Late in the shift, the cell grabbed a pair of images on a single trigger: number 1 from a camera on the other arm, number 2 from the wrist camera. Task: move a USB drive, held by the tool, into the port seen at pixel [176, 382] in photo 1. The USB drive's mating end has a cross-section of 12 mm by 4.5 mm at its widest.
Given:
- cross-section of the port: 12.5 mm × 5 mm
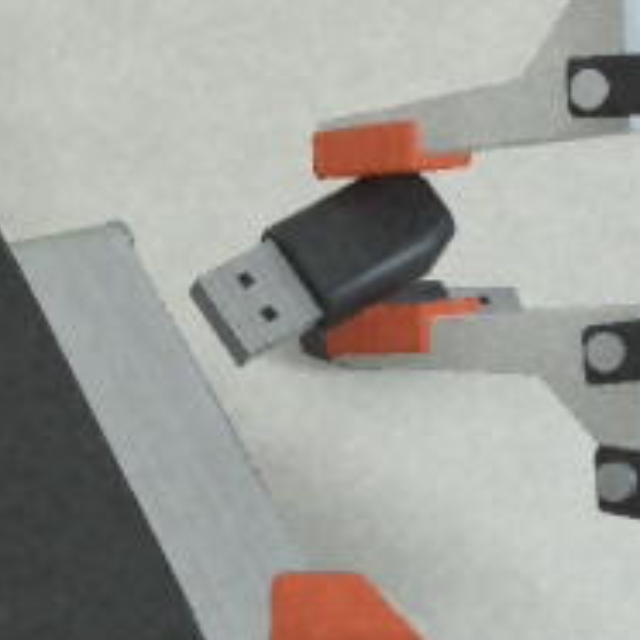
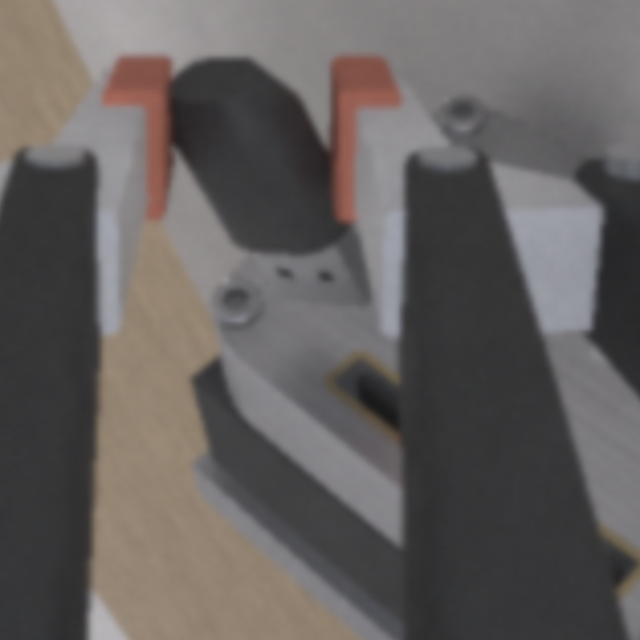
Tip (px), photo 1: x=216, y=323
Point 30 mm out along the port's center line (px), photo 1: x=401, y=335
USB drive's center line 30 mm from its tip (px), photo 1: x=404, y=220
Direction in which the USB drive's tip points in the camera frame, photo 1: [-0.86, 0.45, -0.23]
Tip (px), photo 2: x=329, y=289
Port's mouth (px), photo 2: x=383, y=398
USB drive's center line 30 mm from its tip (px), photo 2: x=229, y=108
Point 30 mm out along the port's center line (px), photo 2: x=372, y=240
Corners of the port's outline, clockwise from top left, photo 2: x=330, y=382, x=360, y=356, x=437, y=414, x=407, y=441
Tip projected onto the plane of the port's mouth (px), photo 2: x=334, y=337
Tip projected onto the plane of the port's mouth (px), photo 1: x=143, y=339

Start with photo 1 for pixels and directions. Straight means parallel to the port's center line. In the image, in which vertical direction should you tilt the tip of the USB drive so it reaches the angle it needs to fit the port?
Up

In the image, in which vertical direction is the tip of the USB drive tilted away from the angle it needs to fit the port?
Down

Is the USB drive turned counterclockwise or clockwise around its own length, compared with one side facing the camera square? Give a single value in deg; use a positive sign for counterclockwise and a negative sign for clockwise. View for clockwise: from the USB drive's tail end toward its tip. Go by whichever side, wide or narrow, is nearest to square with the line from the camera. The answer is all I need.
-12

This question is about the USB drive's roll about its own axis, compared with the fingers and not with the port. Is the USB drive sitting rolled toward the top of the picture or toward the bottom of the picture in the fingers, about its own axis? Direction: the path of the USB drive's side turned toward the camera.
Up

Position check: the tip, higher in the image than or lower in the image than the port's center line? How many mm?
Higher, 6.1 mm

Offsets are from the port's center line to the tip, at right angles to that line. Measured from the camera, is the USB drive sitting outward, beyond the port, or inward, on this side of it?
Outward

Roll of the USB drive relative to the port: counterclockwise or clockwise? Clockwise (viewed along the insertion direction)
Counterclockwise
